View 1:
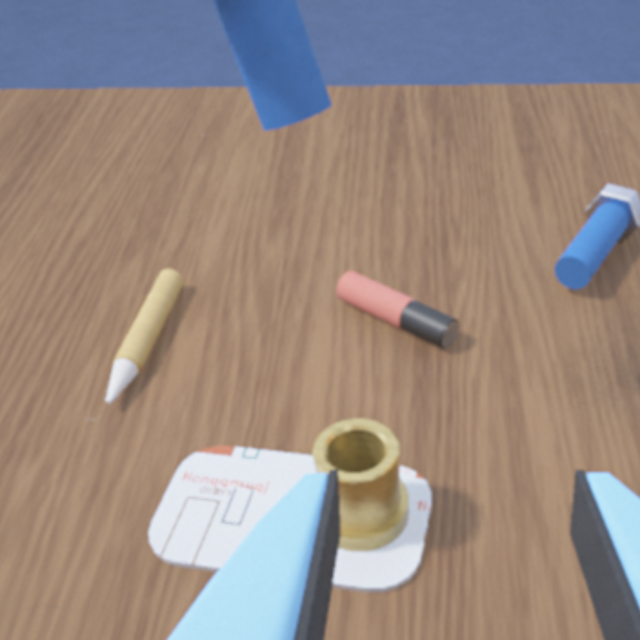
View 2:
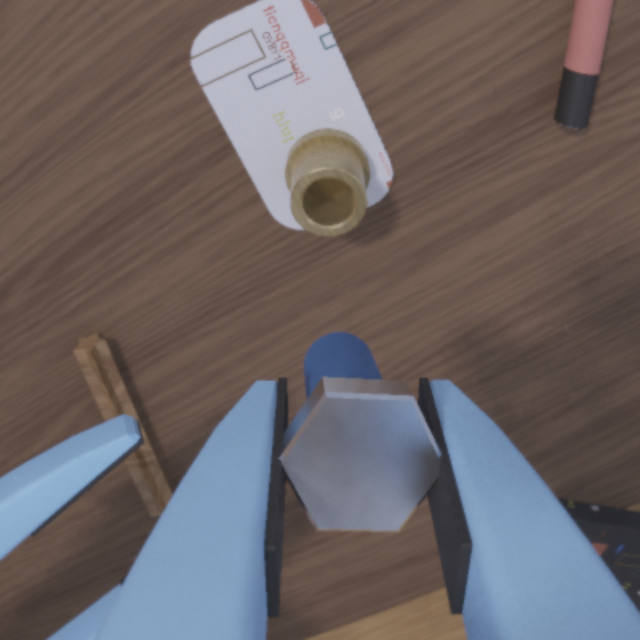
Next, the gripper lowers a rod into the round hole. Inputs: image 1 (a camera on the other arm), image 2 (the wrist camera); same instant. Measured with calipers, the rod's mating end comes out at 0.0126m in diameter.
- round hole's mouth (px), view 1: (355,448)
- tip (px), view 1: (297,116)
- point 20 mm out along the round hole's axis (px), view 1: (349,387)
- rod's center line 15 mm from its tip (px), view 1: (263,23)
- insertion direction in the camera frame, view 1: [0.01, 0.69, 0.73]
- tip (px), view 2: (338,366)
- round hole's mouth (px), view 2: (328,203)
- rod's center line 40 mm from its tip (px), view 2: (359,449)
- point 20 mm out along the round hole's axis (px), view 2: (330,238)
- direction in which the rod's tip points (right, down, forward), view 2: [-0.04, -0.24, 0.97]
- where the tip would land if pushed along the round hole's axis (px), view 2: (330,182)
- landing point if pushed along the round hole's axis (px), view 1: (336,436)
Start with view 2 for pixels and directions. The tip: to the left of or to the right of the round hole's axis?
right
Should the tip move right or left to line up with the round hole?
left
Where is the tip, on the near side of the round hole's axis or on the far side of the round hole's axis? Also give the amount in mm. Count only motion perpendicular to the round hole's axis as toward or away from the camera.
near side, 6.3 mm
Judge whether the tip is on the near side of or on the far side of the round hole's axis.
near side
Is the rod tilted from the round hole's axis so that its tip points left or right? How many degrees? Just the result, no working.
left, 3°
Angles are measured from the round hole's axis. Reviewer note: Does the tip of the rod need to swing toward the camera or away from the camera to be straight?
The tip needs to swing 22° toward the camera.
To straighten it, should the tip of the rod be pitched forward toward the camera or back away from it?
The tip should be pitched forward toward the camera.
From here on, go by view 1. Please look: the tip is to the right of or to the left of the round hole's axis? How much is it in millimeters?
left, 4.4 mm
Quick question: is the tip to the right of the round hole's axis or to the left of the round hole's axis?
left
